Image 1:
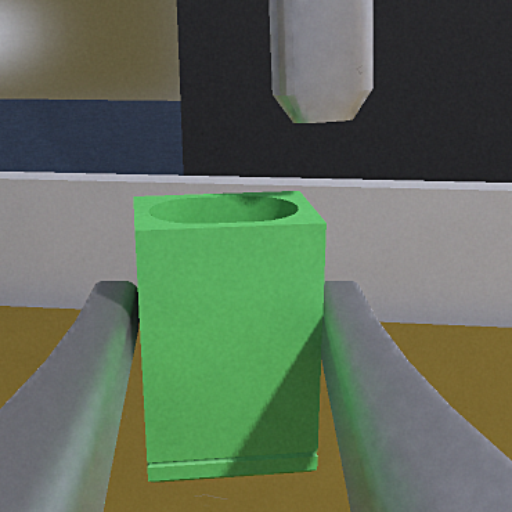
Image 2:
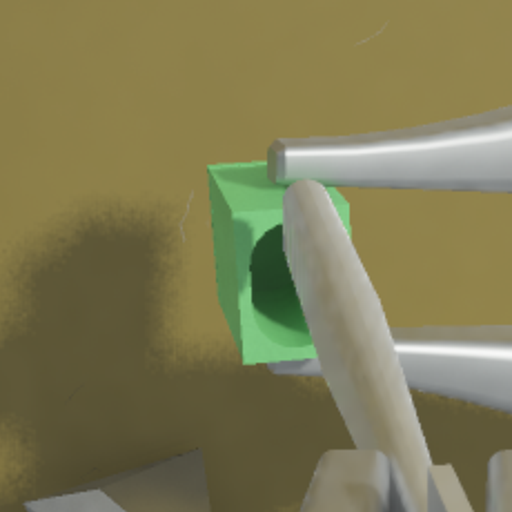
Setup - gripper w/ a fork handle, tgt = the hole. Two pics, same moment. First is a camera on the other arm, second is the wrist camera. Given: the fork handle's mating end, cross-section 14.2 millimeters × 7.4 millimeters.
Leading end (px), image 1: [323, 120]
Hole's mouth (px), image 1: [223, 209]
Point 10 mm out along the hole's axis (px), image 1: [223, 139]
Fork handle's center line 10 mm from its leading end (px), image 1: [321, 46]
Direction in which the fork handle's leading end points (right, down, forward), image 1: [0.06, 0.94, 0.33]
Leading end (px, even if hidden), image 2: [304, 218]
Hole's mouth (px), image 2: [295, 285]
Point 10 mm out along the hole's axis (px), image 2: [305, 302]
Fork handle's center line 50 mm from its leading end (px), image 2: [347, 329]
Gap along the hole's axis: 12 mm
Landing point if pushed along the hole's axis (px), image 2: [291, 200]
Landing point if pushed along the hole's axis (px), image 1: [320, 205]
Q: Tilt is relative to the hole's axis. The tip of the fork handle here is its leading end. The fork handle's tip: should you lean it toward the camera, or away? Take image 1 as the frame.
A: away
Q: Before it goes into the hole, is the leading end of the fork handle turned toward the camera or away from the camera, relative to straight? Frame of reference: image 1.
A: toward
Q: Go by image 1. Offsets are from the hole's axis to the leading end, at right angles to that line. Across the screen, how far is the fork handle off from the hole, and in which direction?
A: 14 mm to the right
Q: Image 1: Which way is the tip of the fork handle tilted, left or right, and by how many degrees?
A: Right, 3 degrees
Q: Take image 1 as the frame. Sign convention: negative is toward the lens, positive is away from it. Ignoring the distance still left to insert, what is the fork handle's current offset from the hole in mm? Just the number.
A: 2
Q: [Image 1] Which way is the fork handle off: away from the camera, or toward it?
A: away
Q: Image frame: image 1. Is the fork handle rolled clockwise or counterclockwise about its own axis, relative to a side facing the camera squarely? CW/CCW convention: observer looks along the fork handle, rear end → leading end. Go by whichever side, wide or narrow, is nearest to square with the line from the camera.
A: Counterclockwise
